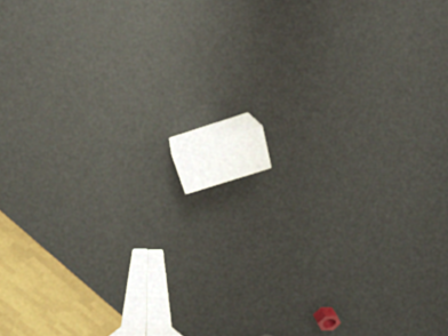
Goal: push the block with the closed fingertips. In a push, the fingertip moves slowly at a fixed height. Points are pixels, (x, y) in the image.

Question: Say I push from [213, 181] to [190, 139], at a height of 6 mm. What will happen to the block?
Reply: It slides, and turns clockwise by about 35° (seen from above).
